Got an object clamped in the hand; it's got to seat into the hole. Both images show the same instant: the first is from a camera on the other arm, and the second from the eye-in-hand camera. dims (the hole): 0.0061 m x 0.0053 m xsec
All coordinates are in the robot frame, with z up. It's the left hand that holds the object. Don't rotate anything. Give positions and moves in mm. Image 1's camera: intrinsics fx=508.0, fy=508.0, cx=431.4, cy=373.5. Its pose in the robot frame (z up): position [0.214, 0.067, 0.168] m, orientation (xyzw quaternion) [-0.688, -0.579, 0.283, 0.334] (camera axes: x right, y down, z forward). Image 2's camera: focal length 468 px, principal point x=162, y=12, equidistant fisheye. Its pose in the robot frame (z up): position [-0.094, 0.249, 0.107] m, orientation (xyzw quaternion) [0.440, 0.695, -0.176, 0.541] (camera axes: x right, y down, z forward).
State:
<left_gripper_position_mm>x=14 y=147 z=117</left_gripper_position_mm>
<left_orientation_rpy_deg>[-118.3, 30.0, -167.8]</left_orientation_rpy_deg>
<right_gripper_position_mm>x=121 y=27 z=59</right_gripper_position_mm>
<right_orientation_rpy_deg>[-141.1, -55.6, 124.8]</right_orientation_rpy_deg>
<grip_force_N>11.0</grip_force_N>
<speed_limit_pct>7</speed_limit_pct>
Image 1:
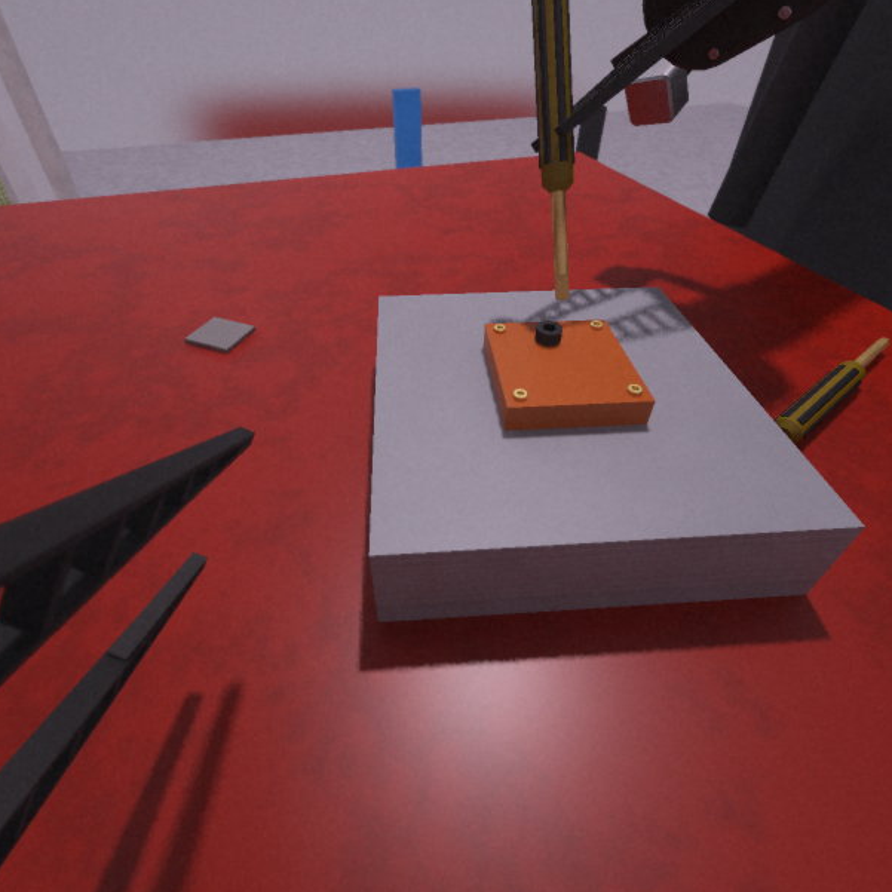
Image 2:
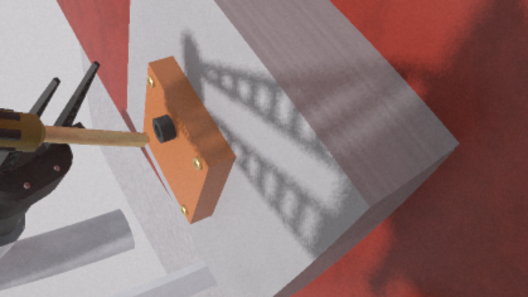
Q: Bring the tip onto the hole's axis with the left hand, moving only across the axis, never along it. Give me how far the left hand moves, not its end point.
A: x=6 y=-7 z=0
